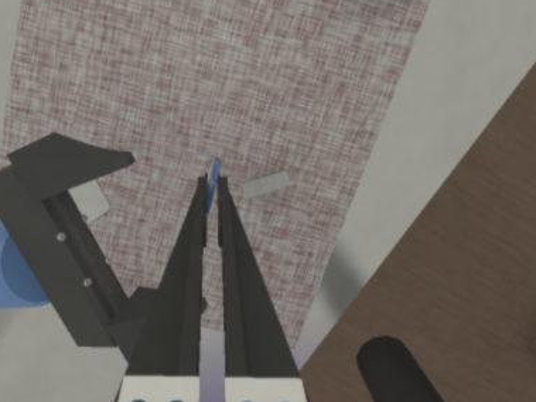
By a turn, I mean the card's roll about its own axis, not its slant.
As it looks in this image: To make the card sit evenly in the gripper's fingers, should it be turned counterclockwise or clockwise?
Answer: counterclockwise
